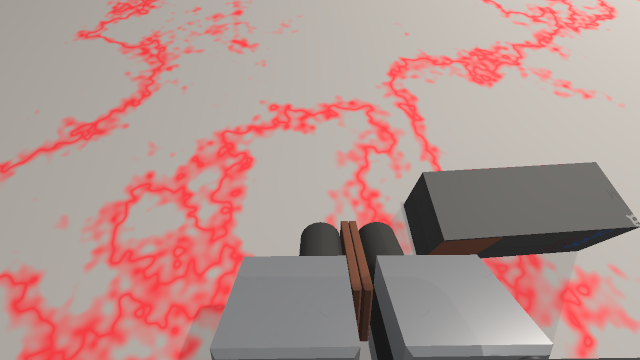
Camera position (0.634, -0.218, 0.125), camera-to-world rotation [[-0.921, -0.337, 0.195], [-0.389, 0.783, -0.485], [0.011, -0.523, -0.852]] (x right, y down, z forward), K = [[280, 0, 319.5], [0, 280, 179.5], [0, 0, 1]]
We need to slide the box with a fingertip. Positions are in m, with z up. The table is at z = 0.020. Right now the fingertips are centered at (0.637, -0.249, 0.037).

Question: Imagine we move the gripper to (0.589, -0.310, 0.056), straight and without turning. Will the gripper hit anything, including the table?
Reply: Yes.

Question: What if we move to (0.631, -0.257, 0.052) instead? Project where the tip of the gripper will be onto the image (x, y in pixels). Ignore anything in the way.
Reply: (382, 207)

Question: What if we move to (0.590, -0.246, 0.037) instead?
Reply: (499, 315)
